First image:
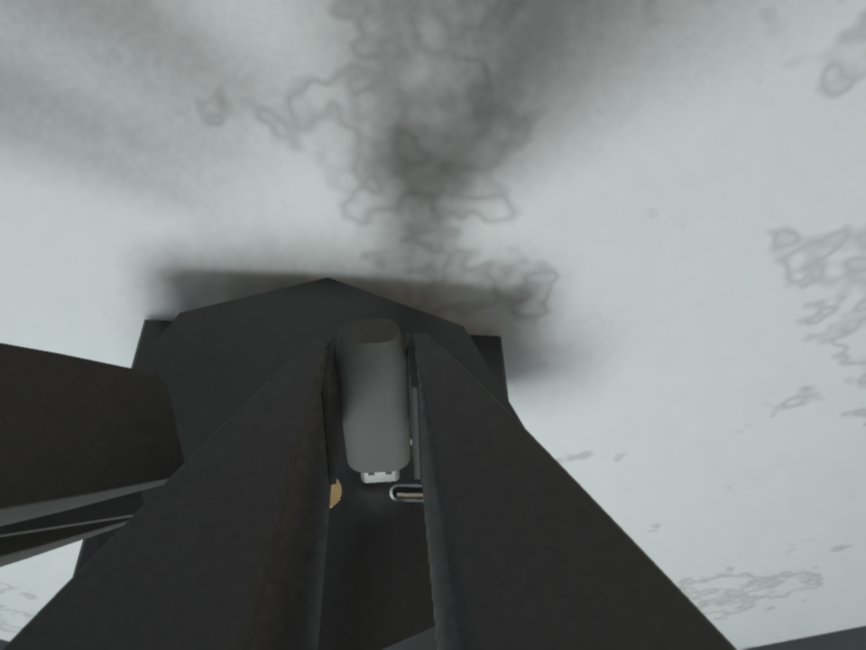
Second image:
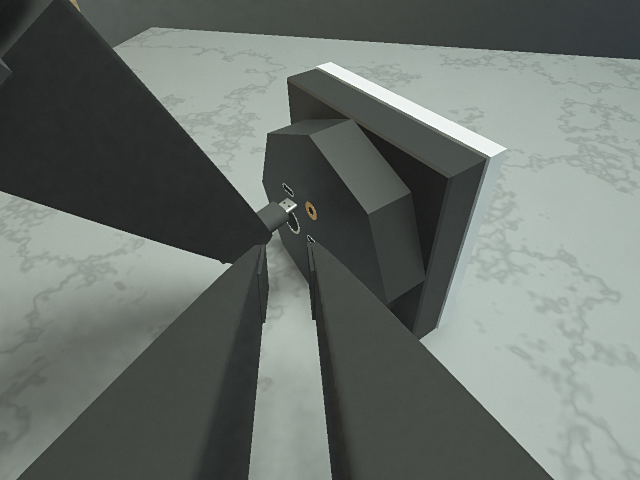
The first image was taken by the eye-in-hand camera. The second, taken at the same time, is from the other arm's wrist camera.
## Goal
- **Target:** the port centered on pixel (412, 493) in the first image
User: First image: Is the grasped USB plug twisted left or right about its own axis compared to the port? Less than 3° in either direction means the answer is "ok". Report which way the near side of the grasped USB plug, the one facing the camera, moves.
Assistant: ok
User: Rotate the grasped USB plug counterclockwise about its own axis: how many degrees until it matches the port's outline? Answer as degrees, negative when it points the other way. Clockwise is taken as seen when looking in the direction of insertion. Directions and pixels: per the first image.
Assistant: -2
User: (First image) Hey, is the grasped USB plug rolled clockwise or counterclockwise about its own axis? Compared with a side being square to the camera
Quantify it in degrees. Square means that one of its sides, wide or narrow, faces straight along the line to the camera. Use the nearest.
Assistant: clockwise, 2°
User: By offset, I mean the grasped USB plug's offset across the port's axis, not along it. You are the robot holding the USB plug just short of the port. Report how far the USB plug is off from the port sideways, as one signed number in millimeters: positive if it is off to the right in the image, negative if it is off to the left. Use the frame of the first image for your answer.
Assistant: -7 mm
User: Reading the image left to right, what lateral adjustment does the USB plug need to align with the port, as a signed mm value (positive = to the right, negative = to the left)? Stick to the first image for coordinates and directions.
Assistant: +7 mm
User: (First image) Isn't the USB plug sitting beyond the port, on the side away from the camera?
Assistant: Yes
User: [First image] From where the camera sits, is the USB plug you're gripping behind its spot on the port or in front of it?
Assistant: Behind
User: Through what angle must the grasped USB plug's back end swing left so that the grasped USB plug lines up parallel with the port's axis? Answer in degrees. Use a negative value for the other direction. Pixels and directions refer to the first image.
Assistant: -7
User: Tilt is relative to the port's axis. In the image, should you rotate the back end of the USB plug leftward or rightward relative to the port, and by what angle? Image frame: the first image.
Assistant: Rightward, 7°
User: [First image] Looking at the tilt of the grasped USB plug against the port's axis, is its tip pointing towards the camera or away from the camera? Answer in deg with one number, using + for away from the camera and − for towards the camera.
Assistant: -7
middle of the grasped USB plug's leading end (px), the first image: [380, 477]
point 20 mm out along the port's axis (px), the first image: [422, 445]
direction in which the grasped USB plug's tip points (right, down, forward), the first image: [0.00, 0.74, 0.67]
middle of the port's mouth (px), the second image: [288, 189]
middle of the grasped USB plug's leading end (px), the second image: [292, 202]
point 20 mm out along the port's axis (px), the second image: [251, 205]
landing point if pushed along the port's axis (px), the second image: [296, 201]
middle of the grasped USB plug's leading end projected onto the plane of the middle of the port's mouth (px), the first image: [380, 482]
